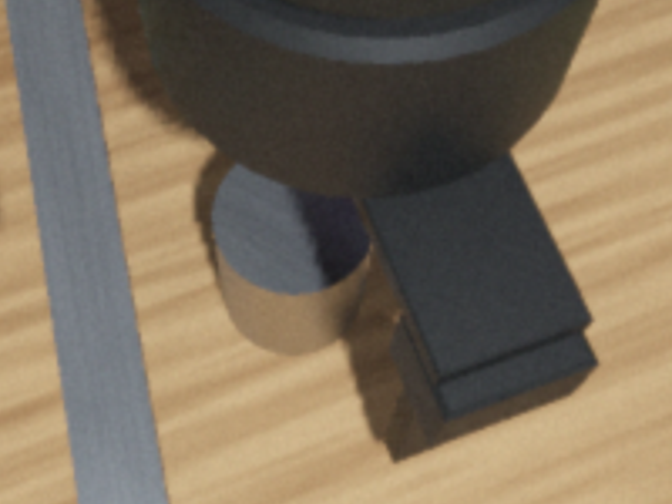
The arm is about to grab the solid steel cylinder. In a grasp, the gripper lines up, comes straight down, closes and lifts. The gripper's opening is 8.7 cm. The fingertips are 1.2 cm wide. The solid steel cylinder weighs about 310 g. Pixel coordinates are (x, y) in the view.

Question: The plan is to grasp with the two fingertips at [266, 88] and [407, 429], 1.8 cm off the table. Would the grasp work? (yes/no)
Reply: yes
